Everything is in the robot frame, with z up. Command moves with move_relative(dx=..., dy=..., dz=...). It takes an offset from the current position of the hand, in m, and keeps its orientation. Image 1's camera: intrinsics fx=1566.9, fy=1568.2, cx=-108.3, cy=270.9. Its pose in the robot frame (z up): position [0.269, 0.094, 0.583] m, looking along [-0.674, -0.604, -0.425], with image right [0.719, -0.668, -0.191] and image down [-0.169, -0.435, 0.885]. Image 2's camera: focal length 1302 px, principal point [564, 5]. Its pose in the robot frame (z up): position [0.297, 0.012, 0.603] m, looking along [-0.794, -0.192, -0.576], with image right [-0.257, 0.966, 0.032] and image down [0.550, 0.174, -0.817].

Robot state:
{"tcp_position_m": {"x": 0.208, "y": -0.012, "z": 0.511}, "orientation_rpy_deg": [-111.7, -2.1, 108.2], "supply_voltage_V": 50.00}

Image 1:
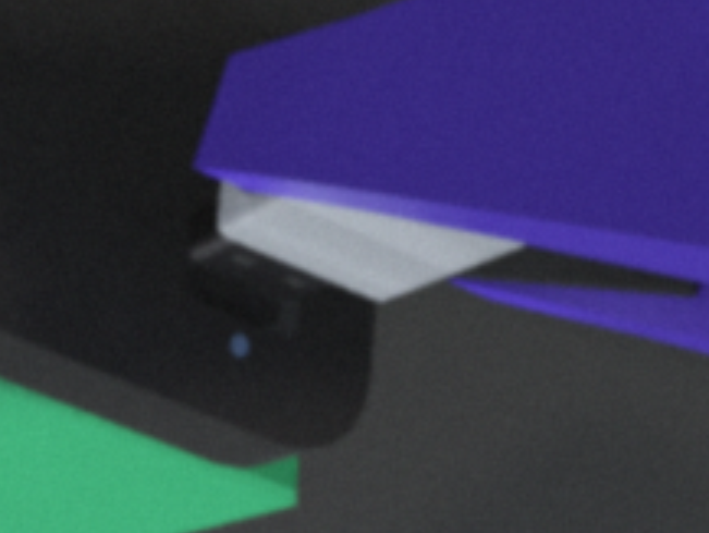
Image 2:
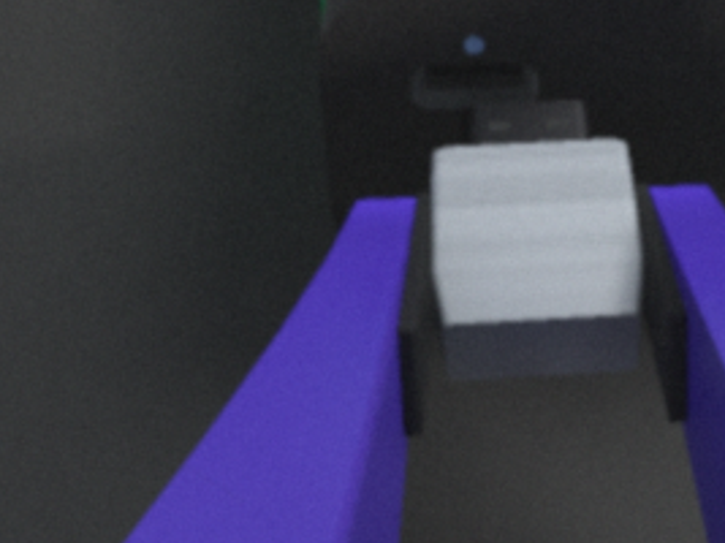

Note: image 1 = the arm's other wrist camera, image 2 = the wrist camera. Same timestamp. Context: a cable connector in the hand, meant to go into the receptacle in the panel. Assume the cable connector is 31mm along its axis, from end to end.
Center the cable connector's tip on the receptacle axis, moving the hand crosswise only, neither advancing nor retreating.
move_relative(dx=0.002, dy=-0.005, dz=0.000)
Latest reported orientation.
[-111.7, -2.1, 108.2]
